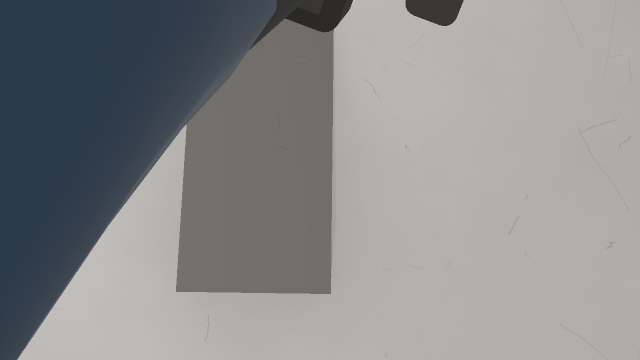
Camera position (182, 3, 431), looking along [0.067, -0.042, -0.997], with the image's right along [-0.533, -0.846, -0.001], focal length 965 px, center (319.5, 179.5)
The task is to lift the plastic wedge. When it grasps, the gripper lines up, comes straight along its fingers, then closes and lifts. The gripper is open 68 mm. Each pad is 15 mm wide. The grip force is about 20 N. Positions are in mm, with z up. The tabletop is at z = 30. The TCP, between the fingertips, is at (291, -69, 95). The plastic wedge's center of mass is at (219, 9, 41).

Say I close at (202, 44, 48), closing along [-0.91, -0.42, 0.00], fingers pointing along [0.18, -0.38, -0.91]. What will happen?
It slips out as the fingers close.
